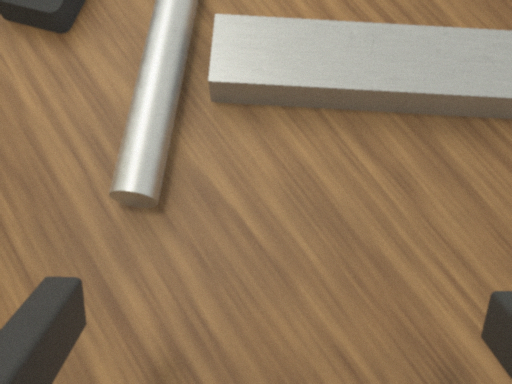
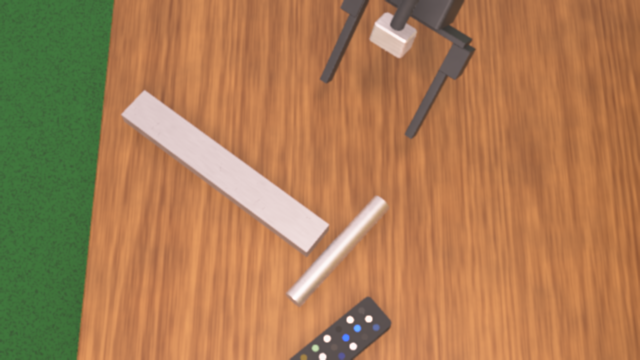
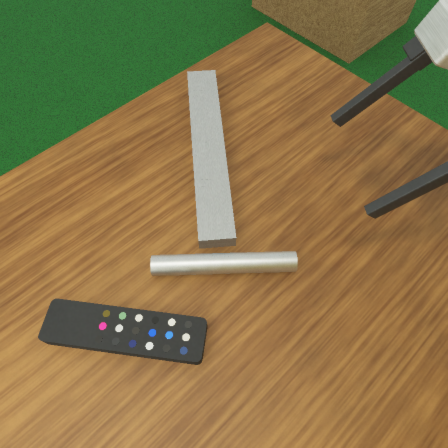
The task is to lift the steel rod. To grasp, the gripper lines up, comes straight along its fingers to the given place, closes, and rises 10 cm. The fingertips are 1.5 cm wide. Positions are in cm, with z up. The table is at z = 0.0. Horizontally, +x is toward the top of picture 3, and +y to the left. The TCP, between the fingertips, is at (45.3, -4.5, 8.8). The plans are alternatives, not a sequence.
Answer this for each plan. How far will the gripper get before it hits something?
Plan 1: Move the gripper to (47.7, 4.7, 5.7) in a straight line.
All the way
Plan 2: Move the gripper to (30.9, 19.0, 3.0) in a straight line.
All the way
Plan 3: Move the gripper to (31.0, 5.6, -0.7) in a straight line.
About 15.6 cm
